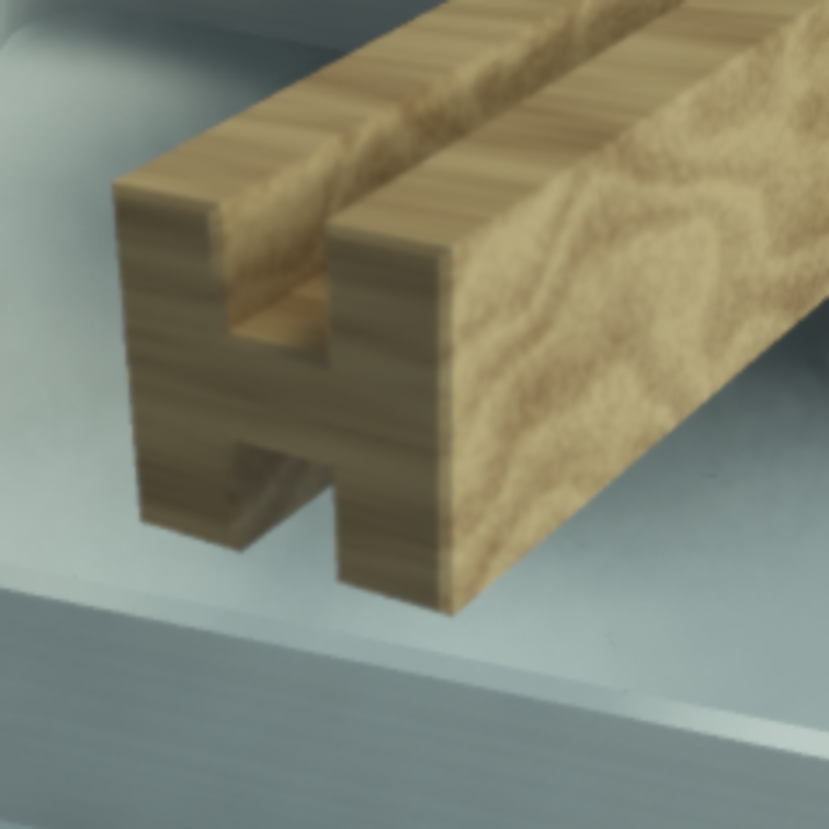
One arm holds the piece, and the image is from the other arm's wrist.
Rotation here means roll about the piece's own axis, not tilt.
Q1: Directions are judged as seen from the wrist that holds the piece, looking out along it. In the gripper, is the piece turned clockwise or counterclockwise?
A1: clockwise

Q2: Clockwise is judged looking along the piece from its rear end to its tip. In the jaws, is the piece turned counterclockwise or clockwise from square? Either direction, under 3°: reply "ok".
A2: clockwise
